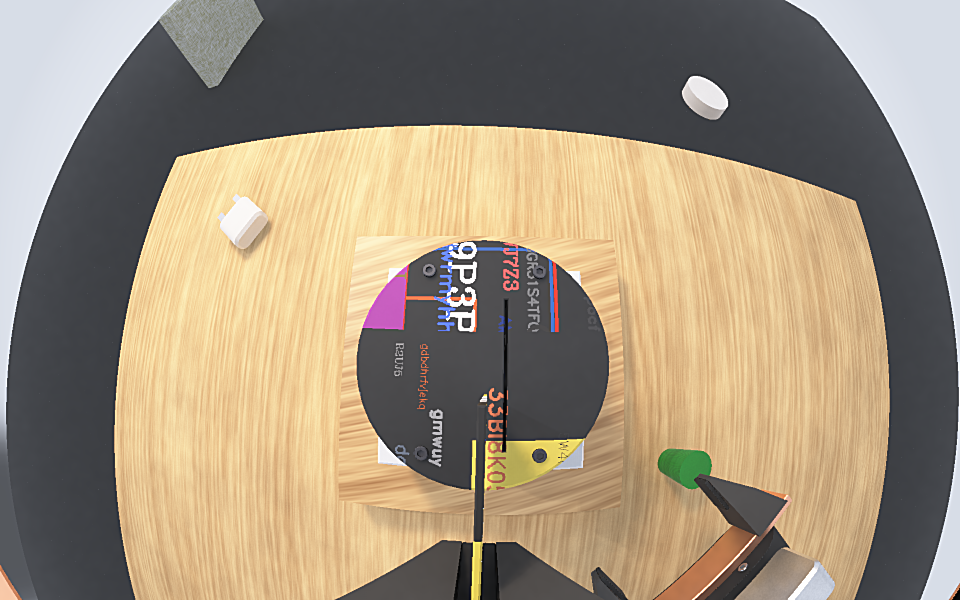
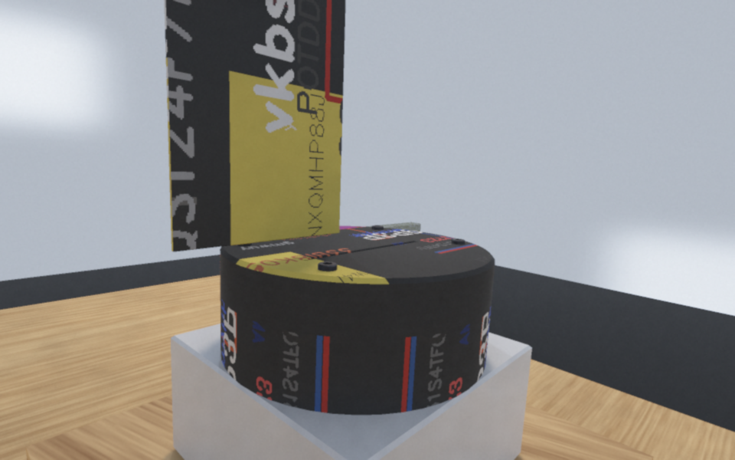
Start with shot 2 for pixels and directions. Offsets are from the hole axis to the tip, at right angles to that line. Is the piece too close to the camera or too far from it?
Too close
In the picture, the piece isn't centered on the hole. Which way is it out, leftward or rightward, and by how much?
Leftward, 30 mm
